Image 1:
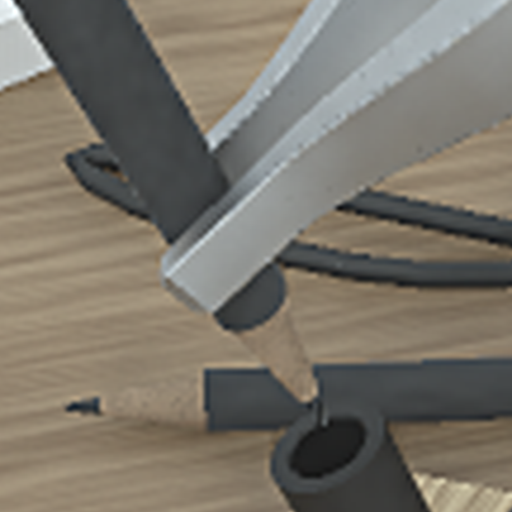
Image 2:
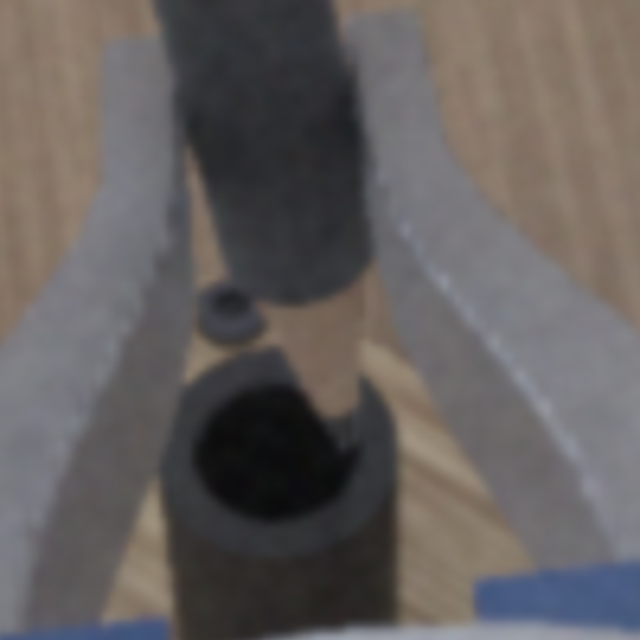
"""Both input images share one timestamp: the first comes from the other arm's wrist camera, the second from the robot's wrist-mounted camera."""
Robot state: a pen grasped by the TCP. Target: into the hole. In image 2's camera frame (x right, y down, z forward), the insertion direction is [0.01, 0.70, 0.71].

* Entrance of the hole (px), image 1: (326, 445)
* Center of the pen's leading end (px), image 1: (324, 421)
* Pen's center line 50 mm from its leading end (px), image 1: (150, 133)
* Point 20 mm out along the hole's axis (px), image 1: (264, 333)
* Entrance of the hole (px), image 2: (277, 448)
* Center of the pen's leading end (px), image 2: (346, 444)
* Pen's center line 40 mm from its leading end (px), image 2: (260, 71)
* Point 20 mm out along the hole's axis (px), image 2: (266, 276)
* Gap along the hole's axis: 0.2 mm
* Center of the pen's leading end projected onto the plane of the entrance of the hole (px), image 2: (347, 445)
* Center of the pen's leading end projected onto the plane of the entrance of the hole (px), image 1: (324, 422)

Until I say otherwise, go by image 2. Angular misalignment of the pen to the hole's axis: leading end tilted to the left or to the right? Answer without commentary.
Right

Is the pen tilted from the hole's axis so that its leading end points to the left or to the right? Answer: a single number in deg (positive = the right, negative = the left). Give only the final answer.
+6
